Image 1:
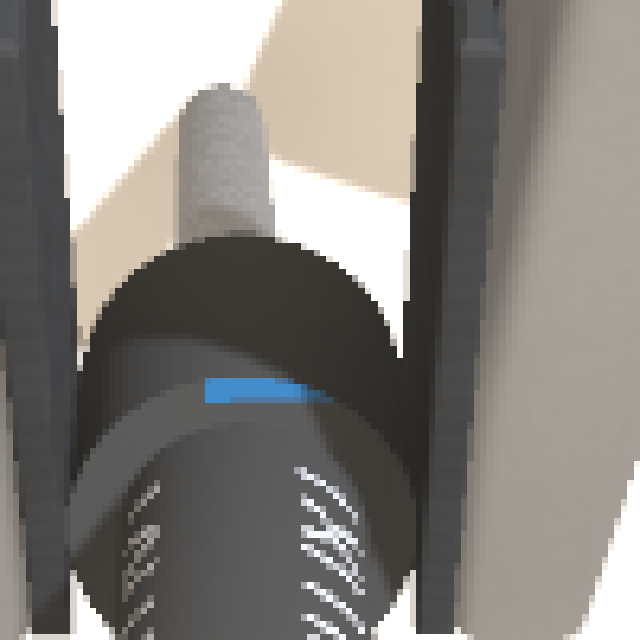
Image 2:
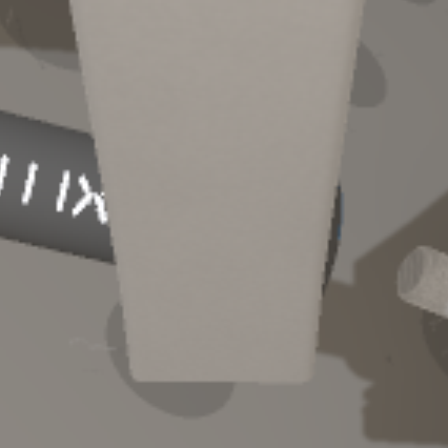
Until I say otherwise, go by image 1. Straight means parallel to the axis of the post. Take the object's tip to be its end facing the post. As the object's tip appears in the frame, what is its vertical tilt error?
Tip tilted up
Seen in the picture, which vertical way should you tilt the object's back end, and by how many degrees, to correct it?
Up, 11°
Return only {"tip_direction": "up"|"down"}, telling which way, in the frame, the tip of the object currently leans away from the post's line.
{"tip_direction": "up"}
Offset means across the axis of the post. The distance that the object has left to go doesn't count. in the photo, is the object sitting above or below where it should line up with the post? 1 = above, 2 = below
2
